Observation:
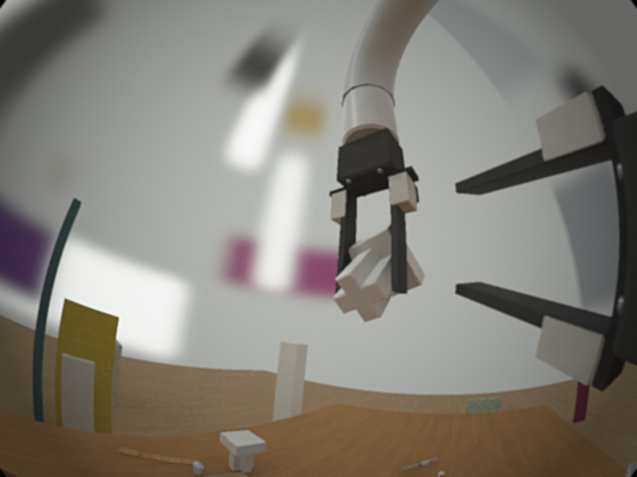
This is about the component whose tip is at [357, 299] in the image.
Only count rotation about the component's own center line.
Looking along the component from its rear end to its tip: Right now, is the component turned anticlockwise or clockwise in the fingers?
Clockwise

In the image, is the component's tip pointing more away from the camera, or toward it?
Toward

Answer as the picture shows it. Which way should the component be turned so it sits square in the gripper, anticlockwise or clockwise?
Clockwise
